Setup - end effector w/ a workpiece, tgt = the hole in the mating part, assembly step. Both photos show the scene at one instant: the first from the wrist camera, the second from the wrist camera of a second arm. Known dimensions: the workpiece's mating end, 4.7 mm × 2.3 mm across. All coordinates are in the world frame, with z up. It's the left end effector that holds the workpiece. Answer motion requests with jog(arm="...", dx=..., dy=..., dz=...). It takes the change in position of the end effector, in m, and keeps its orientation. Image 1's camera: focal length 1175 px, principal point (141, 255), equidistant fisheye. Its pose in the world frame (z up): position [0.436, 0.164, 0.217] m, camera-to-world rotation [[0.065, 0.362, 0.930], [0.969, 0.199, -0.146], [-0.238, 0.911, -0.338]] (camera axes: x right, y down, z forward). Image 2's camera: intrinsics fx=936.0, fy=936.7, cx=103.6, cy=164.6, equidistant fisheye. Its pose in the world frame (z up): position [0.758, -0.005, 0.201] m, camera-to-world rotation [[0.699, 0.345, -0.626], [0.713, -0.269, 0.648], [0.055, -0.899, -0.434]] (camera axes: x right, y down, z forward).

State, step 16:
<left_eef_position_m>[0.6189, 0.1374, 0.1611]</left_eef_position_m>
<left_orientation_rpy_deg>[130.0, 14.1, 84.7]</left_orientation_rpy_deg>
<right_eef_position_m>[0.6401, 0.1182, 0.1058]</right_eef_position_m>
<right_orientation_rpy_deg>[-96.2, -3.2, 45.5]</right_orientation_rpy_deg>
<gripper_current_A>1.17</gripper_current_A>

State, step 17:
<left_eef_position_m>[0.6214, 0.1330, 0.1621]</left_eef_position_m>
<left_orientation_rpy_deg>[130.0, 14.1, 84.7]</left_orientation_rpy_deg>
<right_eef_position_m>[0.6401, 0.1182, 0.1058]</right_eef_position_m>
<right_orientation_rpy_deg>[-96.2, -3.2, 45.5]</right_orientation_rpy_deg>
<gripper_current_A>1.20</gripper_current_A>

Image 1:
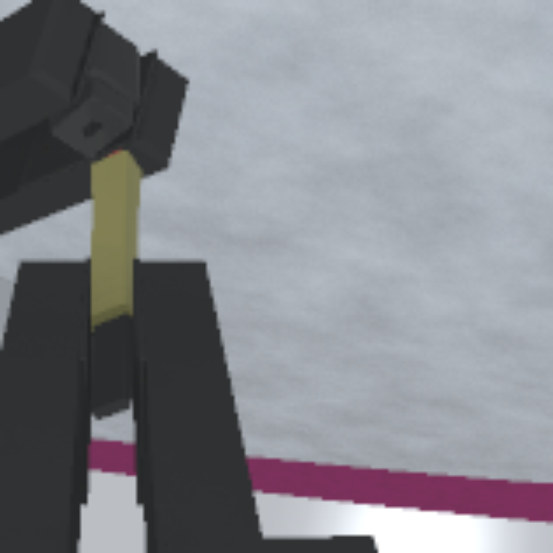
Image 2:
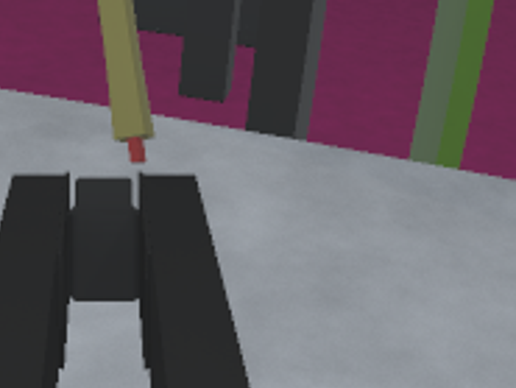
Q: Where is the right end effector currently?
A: [0.6401, 0.1182, 0.1058]
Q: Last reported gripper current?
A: 1.20 A
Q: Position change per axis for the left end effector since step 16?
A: [0.0025, -0.0044, 0.0010]
